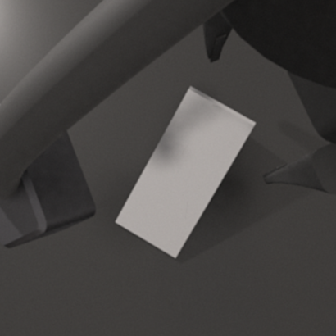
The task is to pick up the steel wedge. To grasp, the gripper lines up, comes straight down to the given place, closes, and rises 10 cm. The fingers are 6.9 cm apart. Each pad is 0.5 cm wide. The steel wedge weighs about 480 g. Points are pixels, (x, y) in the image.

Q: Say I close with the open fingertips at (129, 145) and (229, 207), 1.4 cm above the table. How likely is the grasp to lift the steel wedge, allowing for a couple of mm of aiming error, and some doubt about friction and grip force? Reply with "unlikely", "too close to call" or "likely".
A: too close to call
